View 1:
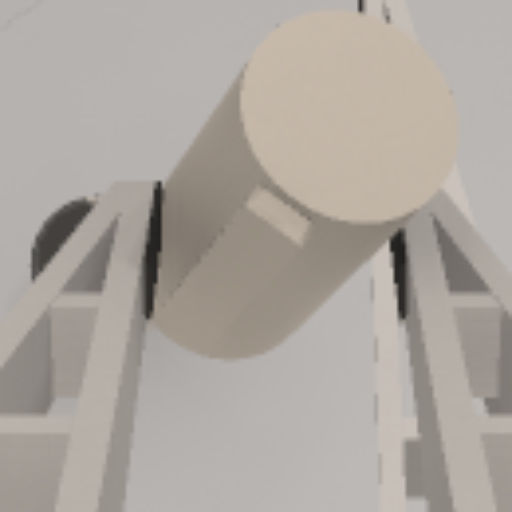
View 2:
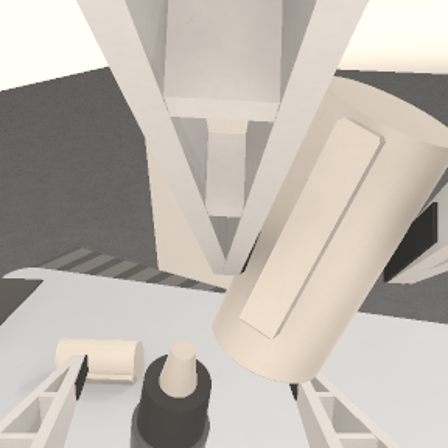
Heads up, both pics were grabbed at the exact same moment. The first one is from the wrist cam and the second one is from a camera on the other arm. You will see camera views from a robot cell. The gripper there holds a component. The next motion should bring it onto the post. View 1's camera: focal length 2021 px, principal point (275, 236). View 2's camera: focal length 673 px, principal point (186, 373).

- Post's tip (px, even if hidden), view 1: (92, 256)
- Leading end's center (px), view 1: (221, 269)
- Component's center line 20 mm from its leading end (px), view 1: (282, 196)
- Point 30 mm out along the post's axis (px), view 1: (81, 245)
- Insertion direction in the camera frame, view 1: [-0.06, 0.04, 1.00]
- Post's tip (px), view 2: (183, 349)
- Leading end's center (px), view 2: (266, 344)
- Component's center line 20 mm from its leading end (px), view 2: (324, 237)
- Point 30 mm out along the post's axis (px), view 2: (205, 217)
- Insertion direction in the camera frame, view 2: [-0.10, 0.54, 0.84]
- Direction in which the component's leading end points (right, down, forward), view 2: [-0.34, 0.73, 0.59]
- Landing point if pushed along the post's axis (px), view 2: (259, 362)
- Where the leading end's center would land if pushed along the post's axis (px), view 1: (220, 270)

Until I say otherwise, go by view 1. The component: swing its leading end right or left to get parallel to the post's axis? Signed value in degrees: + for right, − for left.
+14

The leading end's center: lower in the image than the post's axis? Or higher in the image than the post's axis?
Lower

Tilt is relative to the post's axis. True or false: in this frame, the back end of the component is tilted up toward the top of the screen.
True

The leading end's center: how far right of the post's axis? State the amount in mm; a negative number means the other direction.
+13

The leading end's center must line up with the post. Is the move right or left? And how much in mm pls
13 mm left
